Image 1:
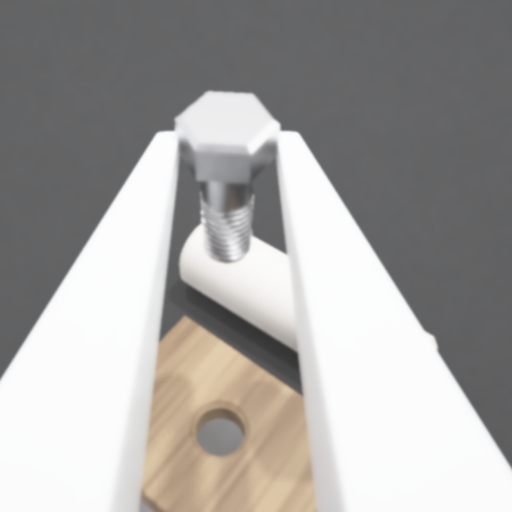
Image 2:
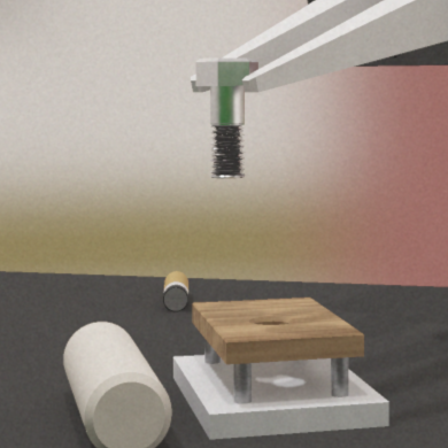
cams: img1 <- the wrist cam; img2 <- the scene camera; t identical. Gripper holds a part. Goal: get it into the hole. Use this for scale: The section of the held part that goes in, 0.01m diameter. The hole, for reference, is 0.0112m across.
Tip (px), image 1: [227, 245]
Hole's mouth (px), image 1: [219, 428]
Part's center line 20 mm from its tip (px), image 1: [227, 174]
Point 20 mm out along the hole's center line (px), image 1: [219, 382]
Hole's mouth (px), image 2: [271, 320]
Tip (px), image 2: [227, 177]
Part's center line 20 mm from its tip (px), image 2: [227, 106]
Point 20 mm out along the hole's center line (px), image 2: [271, 252]
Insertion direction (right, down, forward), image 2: [0.00, 1.00, 0.02]
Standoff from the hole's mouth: 43 mm
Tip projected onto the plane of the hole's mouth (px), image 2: [228, 329]
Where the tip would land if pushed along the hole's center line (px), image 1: [227, 360]

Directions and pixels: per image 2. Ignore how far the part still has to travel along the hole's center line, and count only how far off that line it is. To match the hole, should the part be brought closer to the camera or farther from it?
Farther

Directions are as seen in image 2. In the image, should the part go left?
No

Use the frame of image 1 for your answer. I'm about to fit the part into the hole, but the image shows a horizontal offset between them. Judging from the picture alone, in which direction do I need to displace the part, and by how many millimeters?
Left, 2 mm.

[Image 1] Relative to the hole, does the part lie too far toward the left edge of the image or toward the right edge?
It lies too far toward the right edge.
